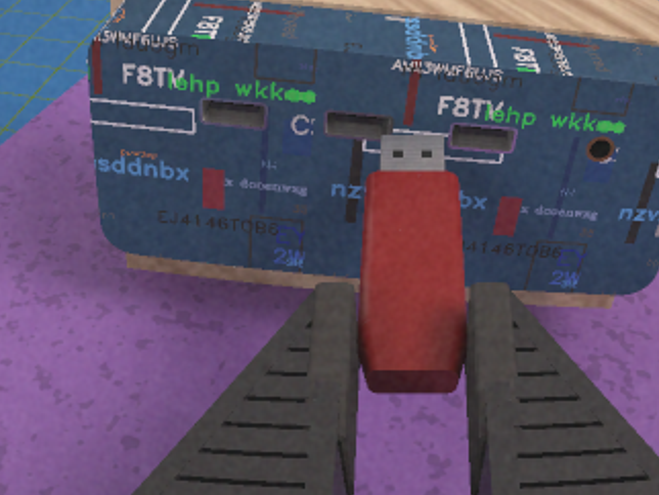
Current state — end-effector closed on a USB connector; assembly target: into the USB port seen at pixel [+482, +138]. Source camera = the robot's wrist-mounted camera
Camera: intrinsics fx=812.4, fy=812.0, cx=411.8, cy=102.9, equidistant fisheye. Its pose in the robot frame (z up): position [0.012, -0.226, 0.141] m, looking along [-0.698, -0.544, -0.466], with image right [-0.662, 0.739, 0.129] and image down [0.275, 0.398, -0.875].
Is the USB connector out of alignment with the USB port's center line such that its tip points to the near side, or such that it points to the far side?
near side
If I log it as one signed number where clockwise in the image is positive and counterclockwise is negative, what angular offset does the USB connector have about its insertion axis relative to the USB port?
-8°
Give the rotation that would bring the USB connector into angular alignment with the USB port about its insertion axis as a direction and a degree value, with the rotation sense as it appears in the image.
clockwise 8 deg
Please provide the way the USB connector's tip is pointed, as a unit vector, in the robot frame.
[-0.72, -0.67, 0.19]
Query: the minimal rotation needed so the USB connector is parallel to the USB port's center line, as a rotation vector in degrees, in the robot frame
[7, -8, 0]
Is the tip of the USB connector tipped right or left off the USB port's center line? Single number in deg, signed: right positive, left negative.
3
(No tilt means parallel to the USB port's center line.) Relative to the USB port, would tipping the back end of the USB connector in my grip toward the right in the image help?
Yes
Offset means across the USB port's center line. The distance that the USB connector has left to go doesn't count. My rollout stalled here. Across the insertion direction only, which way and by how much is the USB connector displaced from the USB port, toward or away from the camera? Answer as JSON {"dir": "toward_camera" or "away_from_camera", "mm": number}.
{"dir": "toward_camera", "mm": 3.5}
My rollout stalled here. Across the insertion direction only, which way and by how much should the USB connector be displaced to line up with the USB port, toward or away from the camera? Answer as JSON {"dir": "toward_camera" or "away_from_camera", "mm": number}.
{"dir": "away_from_camera", "mm": 3.5}
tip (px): [412, 142]
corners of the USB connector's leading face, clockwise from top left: [380, 134], [443, 134], [443, 151], [381, 151]
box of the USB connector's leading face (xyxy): [380, 134, 443, 151]
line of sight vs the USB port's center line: 31°
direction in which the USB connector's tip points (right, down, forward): [0.00, -0.63, 0.78]
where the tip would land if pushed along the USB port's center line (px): [411, 132]
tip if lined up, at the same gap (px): [484, 148]
